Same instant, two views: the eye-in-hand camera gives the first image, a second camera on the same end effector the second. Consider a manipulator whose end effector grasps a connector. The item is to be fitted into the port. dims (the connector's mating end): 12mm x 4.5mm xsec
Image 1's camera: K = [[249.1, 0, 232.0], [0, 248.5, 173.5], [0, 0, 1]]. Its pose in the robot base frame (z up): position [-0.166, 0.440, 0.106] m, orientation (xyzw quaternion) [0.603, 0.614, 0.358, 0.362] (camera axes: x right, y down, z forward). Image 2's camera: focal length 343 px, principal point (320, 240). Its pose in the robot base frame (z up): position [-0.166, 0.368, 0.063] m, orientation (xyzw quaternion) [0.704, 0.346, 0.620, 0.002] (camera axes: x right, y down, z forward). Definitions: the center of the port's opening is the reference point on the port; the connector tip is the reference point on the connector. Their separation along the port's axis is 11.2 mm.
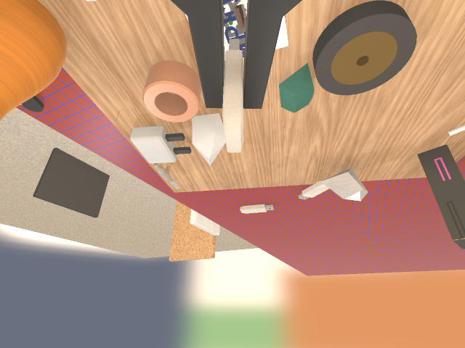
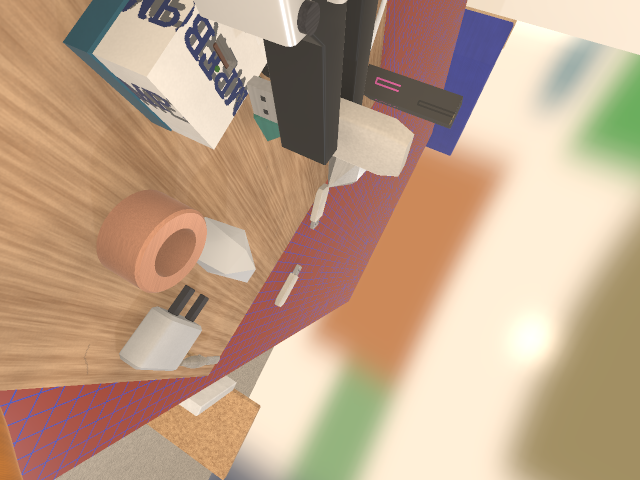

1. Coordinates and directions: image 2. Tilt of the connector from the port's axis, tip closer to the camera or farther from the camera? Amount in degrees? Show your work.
If it were straight, the connector would be seen about 58° from end-on
It's seen about 58° from end-on
Its back end leans 58 - 58 = 0°
Answer: 0°
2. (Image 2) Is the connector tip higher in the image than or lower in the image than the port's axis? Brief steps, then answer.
Tip at (253, 95), port at (225, 54)
Gap along the axis ≈ 11.2 mm
Pushed straight in, it lands at (225, 83)
Its miss has a component of 26.9 px down in the image
Scale that way ≈ 3.34 px/mm
Offset = 26.9 / 3.34 = 8.1 mm
Answer: Lower
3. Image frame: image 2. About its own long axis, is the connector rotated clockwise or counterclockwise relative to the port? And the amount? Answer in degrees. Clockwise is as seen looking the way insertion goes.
Clockwise, 15°
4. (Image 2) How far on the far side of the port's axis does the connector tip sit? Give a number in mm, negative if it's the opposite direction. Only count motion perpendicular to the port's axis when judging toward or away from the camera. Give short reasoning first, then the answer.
Image 2: tip at (253, 95), port at (225, 54)
Image 1: tip at (234, 50), port at (241, 19)
Let g be the gap along the axis, d the offset away from image 2's camera, and s the offset downward in image 2
s ≈ 8.1 mm
In image 2 it looks 10.8 mm out along the axis: 0.8 g + 0.6 d - 0.02 s = 10.8
In image 1 it looks -3.5 mm across the axis (right is positive): 0.69 d - 0.73 s = -3.5
Solving: g = 11.1 mm, d = 3.5 mm
Answer: 3.5
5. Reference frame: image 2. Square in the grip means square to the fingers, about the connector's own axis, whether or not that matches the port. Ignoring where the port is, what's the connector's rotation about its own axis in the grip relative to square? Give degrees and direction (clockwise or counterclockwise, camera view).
3° counterclockwise
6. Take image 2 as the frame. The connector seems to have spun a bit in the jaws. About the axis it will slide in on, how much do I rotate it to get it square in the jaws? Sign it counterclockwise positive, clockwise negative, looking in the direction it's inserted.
-3°
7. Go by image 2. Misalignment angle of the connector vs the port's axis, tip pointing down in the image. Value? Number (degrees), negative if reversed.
0
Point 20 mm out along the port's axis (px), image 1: (242, 46)
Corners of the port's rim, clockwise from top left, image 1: (232, 7), (243, 3), (250, 30), (240, 33)
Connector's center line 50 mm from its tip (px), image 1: (233, 136)
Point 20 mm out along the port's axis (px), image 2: (279, 75)
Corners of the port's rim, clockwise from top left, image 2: (220, 32), (236, 62), (229, 75), (212, 45)
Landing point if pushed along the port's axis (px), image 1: (234, 36)
